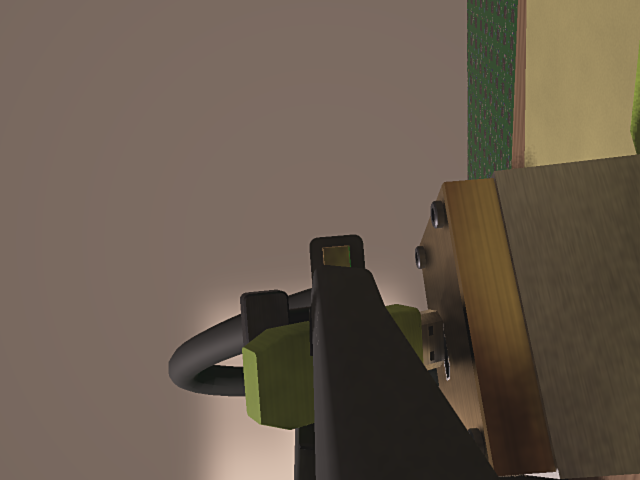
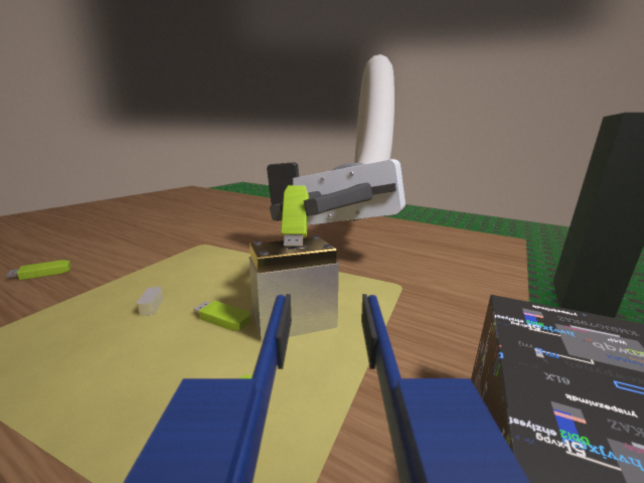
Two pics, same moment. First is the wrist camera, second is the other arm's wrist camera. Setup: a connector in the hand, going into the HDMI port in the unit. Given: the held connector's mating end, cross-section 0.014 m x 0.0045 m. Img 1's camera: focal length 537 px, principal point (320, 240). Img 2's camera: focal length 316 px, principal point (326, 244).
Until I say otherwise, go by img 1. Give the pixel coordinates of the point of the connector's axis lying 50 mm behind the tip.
(253, 384)
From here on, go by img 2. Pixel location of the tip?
(293, 246)
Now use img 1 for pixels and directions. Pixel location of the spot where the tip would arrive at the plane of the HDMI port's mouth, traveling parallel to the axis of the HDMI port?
(443, 338)
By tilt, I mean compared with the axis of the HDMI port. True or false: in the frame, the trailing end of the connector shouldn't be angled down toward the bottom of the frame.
True
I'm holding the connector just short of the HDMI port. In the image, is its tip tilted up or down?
Up
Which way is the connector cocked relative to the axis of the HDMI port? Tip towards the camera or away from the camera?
Away
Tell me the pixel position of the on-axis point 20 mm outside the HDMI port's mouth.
(363, 353)
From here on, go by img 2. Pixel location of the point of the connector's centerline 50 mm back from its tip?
(296, 187)
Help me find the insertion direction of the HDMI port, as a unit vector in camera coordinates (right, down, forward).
[0.00, 0.96, 0.28]
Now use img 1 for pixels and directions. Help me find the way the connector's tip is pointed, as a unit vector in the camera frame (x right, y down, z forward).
[0.85, -0.09, 0.52]
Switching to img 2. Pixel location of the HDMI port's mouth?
(296, 247)
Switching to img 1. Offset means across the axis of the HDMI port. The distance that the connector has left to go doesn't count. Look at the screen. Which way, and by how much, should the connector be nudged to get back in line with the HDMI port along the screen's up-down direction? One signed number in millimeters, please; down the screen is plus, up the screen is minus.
+2 mm
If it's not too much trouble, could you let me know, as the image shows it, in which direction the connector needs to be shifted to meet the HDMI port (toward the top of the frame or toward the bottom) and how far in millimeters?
Toward the bottom of the frame, 2 mm
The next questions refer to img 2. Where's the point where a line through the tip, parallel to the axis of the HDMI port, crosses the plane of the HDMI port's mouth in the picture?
(293, 247)
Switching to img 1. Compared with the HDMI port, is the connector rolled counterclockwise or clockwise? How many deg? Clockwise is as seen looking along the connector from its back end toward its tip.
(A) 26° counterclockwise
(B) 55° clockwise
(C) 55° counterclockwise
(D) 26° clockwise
D
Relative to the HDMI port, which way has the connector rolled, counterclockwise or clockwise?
Clockwise
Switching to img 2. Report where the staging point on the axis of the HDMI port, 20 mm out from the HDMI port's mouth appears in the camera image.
(295, 222)
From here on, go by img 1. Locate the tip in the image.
(438, 338)
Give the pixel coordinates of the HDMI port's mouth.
(444, 347)
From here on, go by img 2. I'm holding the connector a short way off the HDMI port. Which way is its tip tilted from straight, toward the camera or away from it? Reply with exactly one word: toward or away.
toward
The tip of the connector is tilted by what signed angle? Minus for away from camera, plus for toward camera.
+31°
